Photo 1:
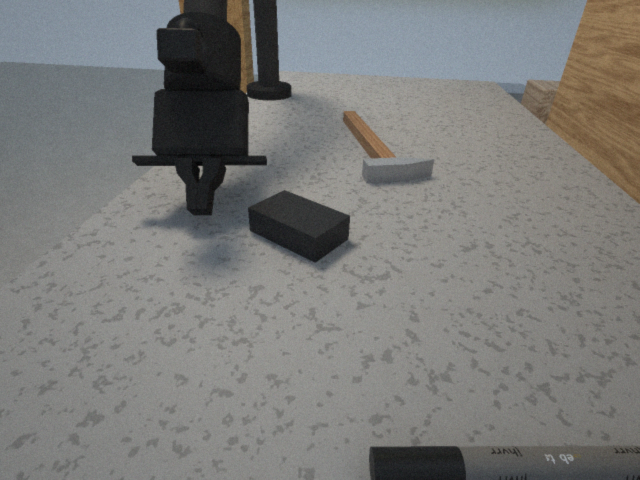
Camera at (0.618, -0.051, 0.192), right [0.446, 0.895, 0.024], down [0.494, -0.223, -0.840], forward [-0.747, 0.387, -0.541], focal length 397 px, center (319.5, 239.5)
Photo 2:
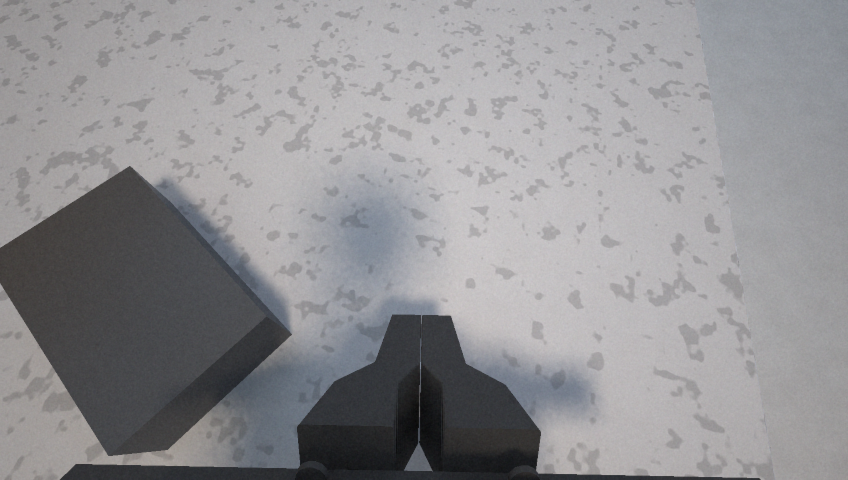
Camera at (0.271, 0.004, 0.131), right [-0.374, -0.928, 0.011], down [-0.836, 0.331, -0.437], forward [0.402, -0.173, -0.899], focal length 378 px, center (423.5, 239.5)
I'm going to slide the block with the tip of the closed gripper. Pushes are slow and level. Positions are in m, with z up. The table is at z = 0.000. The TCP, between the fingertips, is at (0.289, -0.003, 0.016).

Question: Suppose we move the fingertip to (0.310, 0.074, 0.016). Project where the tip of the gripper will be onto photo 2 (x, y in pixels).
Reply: (139, 384)

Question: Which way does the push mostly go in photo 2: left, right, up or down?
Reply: left

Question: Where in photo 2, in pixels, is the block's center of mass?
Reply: (147, 298)

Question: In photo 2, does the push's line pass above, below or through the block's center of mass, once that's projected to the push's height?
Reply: Below it

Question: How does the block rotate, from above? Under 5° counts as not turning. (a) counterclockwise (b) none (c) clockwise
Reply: c
